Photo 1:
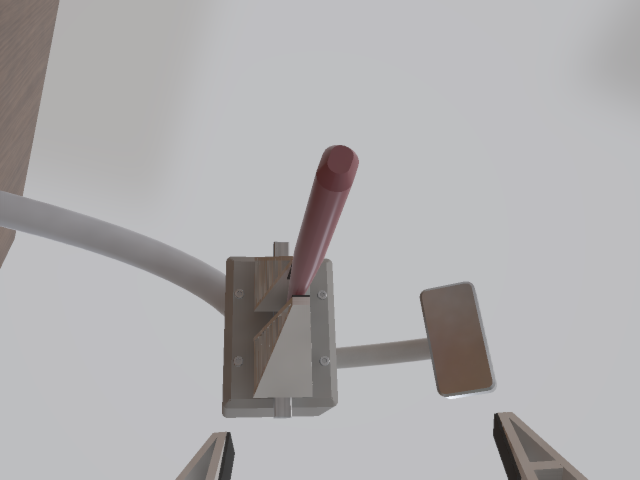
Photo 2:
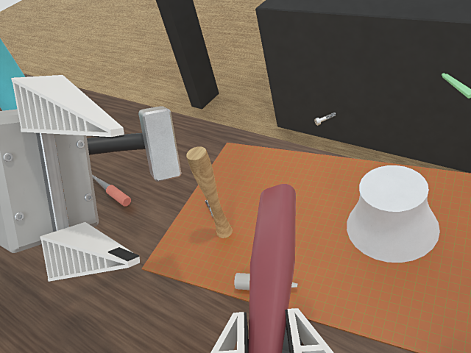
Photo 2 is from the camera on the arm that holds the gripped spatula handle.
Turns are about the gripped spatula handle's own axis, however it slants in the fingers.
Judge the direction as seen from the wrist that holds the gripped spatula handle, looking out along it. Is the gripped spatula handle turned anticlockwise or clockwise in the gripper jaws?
Anticlockwise
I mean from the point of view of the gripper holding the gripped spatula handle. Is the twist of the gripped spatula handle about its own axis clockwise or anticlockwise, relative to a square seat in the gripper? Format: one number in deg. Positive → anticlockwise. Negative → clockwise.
19
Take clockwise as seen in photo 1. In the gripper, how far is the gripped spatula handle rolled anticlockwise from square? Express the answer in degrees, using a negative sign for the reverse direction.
-19
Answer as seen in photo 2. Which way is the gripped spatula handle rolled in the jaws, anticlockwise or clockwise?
Anticlockwise
